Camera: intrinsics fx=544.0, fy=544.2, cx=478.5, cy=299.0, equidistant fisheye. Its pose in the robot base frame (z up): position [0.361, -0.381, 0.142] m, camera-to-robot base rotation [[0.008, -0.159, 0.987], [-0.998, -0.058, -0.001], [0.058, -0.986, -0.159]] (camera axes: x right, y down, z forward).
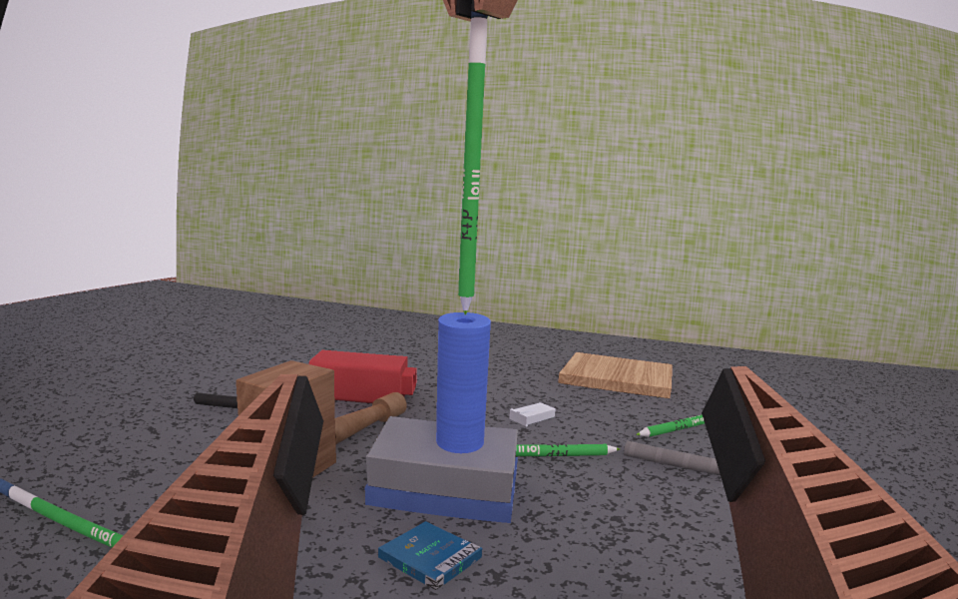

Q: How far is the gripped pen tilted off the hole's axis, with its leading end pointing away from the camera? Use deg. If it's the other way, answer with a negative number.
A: 0
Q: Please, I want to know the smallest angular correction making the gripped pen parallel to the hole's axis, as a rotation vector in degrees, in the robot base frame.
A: [0, 0, 0]
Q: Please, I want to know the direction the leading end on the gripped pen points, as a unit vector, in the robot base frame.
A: [0.10, -0.01, -0.99]
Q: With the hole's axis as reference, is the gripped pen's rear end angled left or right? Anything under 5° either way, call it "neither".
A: neither
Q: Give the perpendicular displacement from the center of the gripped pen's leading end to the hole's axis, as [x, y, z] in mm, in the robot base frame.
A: [-0.1, 0.2, 0.0]
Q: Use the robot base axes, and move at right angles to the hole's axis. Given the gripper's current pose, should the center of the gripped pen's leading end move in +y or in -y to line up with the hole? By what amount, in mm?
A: 0.2 mm +y
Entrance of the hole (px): (464, 319)
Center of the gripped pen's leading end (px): (465, 314)
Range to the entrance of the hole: 24.6 cm
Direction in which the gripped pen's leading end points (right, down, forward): [-0.05, 0.96, 0.26]
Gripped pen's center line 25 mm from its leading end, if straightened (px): (467, 260)
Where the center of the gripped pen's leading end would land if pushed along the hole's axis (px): (465, 319)
